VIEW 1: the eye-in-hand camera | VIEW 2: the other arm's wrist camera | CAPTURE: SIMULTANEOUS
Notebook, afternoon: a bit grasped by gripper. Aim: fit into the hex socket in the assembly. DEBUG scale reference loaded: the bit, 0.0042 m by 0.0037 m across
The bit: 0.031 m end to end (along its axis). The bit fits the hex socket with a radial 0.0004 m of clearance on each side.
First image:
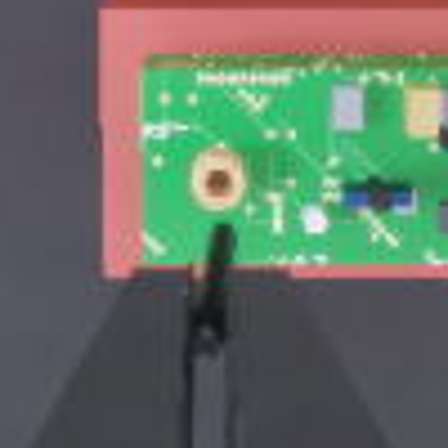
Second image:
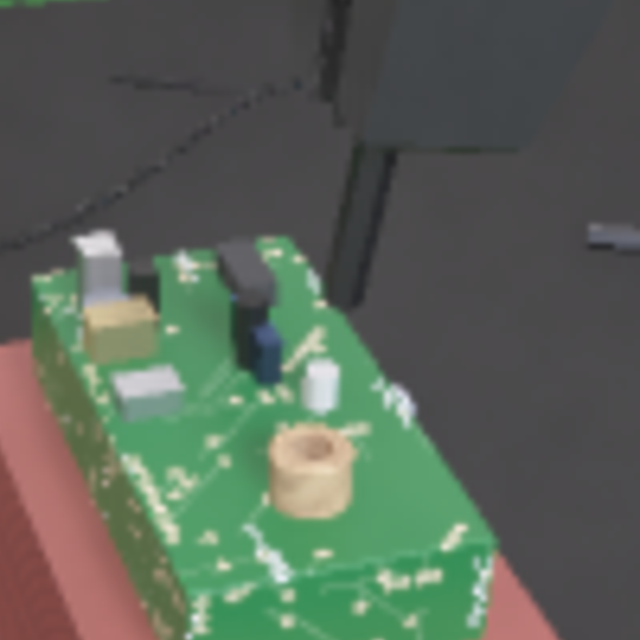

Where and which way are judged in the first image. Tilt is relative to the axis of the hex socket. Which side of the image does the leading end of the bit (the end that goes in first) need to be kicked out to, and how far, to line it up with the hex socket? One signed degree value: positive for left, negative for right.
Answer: 5°
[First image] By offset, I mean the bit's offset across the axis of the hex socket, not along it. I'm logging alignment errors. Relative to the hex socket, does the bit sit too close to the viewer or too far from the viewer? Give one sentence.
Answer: It sits too far from the viewer.
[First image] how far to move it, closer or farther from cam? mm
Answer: closer, 2.3 mm
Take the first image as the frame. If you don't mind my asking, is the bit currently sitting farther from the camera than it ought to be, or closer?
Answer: farther
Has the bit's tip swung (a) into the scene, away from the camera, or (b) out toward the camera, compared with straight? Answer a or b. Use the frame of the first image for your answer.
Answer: b
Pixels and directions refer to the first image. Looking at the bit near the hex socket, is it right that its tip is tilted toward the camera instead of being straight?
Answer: Yes
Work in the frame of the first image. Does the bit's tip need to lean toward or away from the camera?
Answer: It needs to lean away from the camera.
